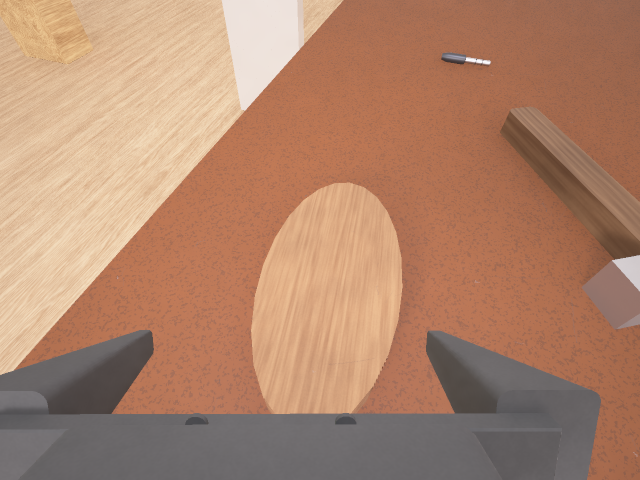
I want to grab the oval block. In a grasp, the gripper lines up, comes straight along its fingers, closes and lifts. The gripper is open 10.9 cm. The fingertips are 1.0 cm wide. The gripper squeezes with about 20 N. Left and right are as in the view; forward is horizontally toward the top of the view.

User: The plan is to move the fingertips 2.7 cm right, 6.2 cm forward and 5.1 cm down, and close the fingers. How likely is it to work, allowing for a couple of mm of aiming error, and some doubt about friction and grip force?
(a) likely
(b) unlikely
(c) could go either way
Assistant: a
